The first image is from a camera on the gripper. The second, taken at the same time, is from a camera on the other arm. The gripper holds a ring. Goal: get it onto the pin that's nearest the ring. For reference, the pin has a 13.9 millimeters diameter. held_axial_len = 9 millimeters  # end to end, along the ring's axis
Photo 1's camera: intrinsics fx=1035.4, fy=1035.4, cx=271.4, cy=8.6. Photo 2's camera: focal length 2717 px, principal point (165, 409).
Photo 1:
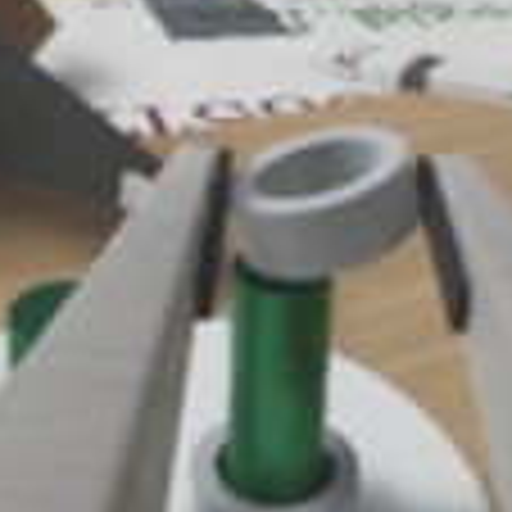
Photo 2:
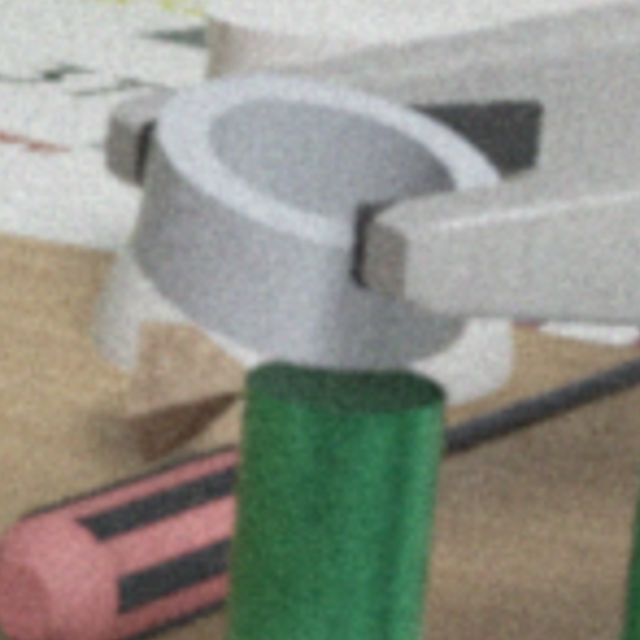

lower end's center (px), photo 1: (333, 230)
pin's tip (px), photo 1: (282, 268)
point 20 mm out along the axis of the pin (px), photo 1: (288, 126)
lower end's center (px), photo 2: (300, 277)
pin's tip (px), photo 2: (345, 383)
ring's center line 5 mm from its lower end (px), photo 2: (317, 214)
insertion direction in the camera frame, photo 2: [-0.07, 0.95, 0.30]
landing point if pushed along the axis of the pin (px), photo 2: (293, 357)
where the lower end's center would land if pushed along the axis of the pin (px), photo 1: (331, 270)
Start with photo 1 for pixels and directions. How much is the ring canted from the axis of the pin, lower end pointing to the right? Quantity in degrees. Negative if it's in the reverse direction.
17
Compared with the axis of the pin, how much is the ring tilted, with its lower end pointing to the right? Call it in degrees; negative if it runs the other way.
17
